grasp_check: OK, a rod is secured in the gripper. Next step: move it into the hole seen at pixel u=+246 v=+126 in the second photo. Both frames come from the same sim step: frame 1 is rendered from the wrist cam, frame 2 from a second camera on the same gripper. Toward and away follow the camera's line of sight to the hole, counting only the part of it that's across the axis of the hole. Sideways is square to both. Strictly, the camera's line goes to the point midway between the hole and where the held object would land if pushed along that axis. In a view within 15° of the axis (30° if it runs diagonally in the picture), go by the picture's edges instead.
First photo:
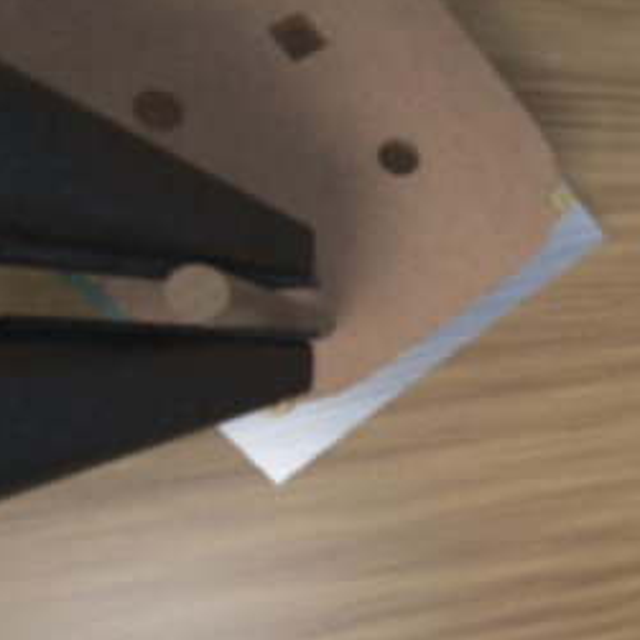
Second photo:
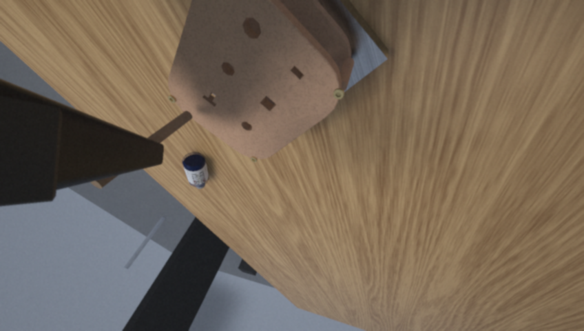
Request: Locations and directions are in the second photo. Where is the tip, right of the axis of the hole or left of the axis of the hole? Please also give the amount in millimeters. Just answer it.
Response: 27.1 mm left

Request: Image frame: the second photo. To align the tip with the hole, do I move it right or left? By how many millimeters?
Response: 27.1 mm right

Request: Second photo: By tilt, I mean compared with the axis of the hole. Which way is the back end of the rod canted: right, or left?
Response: It's canted left.

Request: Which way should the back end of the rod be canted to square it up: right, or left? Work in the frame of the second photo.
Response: It should be canted right.

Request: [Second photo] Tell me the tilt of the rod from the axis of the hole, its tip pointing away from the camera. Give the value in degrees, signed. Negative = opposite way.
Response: 6

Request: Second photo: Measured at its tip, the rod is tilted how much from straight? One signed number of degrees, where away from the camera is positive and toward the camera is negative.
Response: +6°
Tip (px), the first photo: [317, 325]
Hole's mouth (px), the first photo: [399, 157]
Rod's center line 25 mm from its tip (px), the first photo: [276, 313]
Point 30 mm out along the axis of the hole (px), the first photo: [409, 112]
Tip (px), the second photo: [188, 115]
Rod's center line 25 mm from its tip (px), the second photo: [154, 140]
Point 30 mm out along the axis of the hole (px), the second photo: [219, 166]
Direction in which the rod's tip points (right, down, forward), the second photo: [0.31, -0.63, 0.71]
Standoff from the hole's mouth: 6.8 mm
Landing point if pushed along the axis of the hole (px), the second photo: [195, 107]
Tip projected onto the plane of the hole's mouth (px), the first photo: [319, 326]

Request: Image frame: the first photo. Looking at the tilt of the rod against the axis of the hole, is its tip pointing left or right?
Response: Right

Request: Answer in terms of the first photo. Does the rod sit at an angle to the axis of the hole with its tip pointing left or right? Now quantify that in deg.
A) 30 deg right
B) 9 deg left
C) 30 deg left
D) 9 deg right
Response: D

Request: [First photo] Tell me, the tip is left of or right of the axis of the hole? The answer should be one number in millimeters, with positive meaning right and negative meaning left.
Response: -11.8

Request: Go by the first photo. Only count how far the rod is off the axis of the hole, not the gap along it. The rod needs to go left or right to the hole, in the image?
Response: Right

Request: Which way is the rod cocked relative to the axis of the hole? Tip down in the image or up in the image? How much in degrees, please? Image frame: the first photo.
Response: 1 deg down
